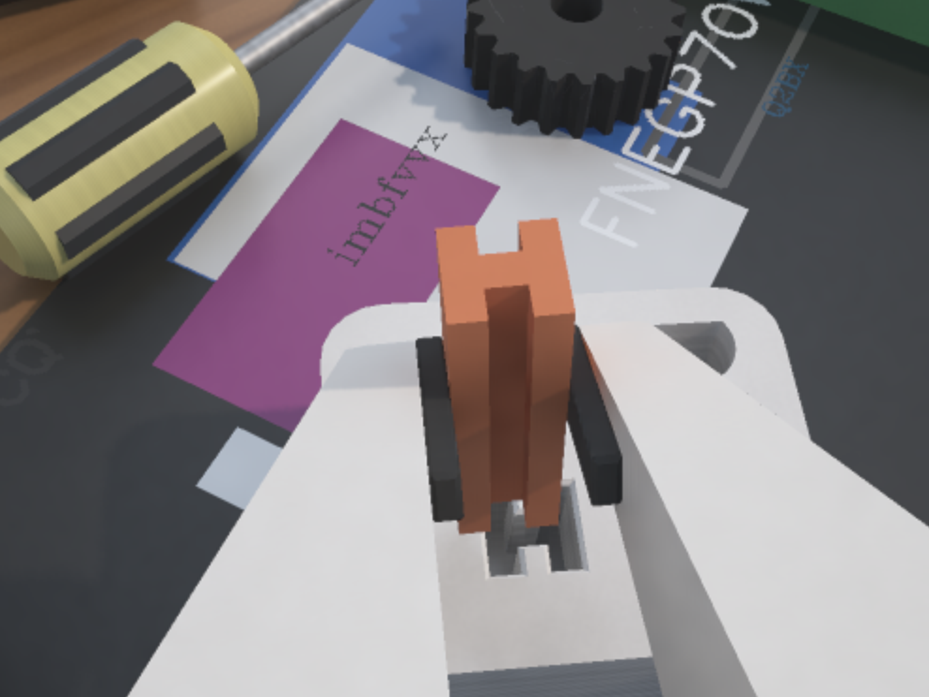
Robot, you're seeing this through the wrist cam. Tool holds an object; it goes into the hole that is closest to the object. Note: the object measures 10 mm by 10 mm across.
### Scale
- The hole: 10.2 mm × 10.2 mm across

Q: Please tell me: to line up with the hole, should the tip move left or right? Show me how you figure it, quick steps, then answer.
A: Tip at [502, 486], hole at [531, 527]
Gap along the axis ≈ 11.2 mm
Pushed straight in, it lands at [495, 530]
Its miss has a component of 34.7 px left
Scale that way ≈ 9.07 px/mm
Offset = 34.7 / 9.07 = 3.8 mm
Answer: Right

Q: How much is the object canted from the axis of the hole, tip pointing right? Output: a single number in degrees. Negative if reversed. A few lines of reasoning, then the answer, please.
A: Tip at [502, 486]
30 mm back along its center line: [503, 299]
If it were straight, that would be at [530, 325]
The difference has a component of 31.9 px left
At about 12.35 px/mm, that's 31.9 / 12.35 = 2.6 mm
Its top leans asin(2.6 / 30) = 5° that way, so its tip points right
Answer: +5

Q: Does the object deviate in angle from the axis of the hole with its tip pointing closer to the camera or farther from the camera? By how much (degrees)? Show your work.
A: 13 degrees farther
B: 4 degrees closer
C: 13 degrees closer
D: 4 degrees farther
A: Tip at [502, 486]
30 mm back along its center line: [503, 299]
If it were straight, that would be at [530, 325]
The difference has a component of 21.2 px farther from the camera
At about 10.23 px/mm, that's 21.2 / 10.23 = 2.1 mm
Its top leans asin(2.1 / 30) = 4° that way, so its tip points closer to the camera
Answer: B

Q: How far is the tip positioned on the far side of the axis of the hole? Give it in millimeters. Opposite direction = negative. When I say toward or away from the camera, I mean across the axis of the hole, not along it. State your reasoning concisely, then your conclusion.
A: Tip at [502, 486], hole at [531, 527]
Gap along the axis ≈ 11.2 mm
Pushed straight in, it lands at [495, 530]
Its miss has a component of 10.2 px closer to the camera
Scale that way ≈ 8.3 px/mm
Offset = 10.2 / 8.3 = 1.2 mm
Answer: -1.2

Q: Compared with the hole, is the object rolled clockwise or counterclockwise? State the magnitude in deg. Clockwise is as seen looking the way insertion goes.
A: 0 degrees

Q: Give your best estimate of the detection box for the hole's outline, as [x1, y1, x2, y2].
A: [481, 484, 582, 573]

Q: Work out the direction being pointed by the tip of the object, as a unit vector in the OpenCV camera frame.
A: [0.01, 0.56, 0.83]
